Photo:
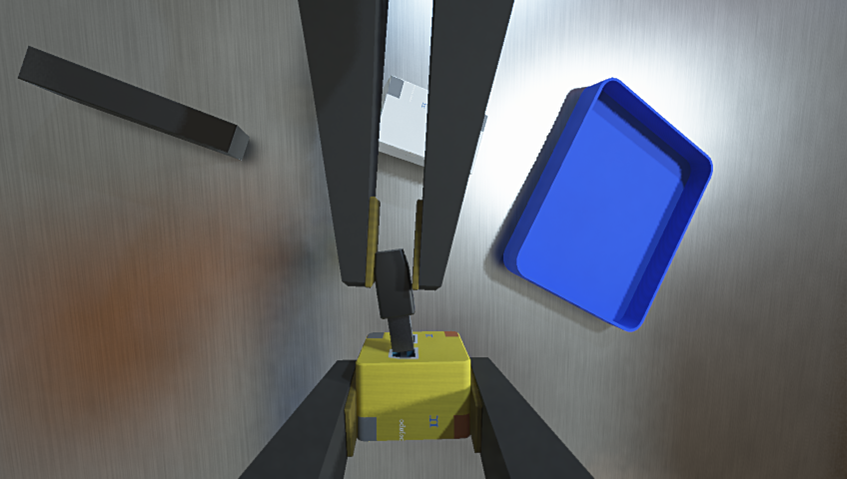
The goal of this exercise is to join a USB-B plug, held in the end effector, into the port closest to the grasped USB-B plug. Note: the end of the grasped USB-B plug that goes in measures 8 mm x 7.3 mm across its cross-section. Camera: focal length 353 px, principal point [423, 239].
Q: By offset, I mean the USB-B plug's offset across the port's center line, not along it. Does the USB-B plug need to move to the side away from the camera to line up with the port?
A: No
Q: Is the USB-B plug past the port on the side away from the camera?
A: Yes
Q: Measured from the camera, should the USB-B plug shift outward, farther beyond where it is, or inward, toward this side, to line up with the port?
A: Inward
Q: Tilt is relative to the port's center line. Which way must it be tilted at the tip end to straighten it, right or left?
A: left
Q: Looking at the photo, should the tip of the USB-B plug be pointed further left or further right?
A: It should be pointed further left.
